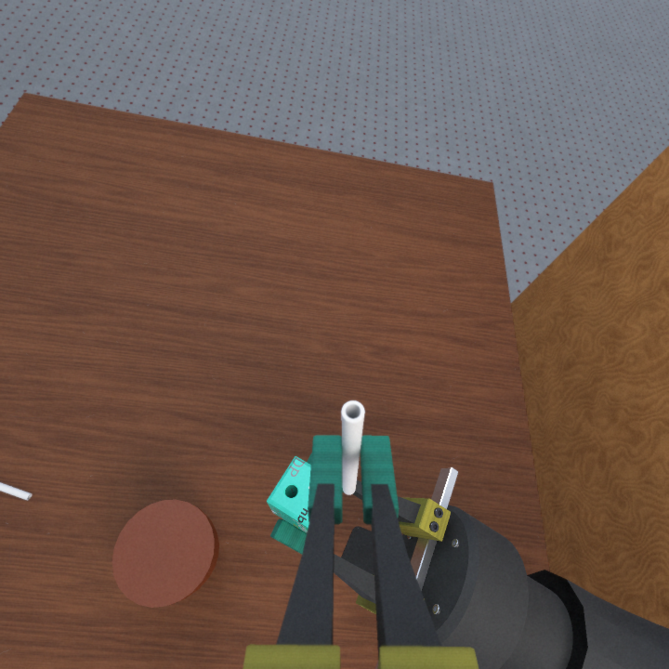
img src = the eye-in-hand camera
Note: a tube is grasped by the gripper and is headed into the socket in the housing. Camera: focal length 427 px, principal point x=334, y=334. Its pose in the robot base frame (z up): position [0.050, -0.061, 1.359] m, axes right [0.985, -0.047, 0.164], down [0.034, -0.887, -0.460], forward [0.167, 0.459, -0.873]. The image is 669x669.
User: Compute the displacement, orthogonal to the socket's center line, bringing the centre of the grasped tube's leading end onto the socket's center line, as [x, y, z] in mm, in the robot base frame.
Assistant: [-28.6, 4.5, -5.8]
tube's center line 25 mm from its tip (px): x=349, y=476

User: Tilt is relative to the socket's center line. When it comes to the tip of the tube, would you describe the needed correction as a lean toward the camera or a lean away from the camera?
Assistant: Toward

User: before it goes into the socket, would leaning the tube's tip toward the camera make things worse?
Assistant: no

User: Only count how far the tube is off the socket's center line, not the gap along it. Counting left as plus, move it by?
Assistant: 28 mm

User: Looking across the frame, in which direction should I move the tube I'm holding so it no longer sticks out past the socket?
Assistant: To the left.
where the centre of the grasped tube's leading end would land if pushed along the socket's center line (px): x=348, y=497

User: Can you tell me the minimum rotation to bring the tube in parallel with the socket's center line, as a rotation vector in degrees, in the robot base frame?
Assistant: [-5, 0, -1]

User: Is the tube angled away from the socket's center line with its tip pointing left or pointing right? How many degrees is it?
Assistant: 1° right

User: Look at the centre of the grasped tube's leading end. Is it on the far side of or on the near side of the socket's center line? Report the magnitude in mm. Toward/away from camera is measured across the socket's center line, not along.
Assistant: 9 mm to the near side

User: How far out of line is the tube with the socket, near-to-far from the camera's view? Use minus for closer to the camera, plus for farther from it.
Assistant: -9 mm
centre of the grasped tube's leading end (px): x=349, y=488
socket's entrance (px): x=291, y=491

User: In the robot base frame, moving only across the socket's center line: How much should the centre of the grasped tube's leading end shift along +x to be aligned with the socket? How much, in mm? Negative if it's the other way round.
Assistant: -29
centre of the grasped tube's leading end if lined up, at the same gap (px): x=287, y=481
